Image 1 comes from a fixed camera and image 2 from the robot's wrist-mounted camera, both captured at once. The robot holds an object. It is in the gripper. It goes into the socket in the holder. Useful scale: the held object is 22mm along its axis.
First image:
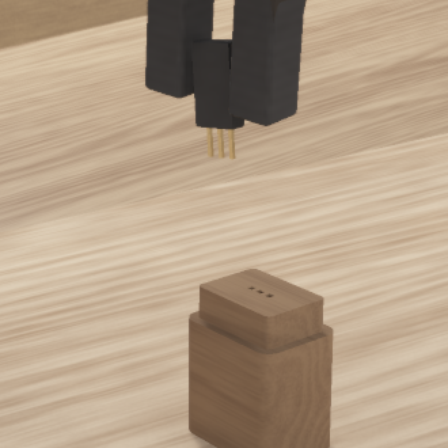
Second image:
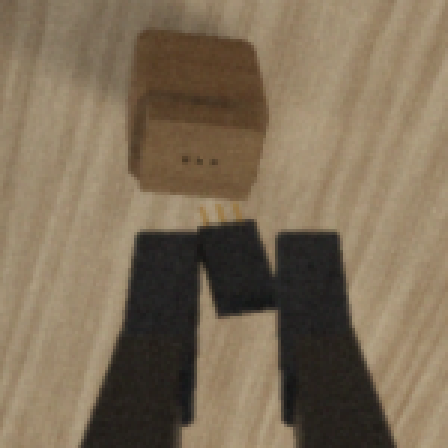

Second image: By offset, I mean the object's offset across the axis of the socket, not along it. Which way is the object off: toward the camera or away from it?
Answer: Toward the camera, 11 mm.
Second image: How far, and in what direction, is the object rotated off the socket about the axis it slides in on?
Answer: 10 degrees counterclockwise
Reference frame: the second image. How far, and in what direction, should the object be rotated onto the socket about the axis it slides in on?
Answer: 10 degrees clockwise
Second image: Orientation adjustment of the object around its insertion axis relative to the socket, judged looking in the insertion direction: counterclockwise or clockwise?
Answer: clockwise
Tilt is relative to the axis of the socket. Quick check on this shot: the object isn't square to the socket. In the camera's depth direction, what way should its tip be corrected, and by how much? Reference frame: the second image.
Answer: Away from the camera, 4°
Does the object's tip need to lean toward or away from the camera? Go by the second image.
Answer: It needs to lean away from the camera.
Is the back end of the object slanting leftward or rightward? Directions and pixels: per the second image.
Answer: It slants rightward.
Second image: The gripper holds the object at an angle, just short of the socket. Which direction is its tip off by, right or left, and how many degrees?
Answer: Left, 7 degrees
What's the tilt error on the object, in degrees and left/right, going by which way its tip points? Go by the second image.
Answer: 7° left
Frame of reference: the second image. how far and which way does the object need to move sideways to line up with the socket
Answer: 2 mm left
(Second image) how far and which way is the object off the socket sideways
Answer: 2 mm right
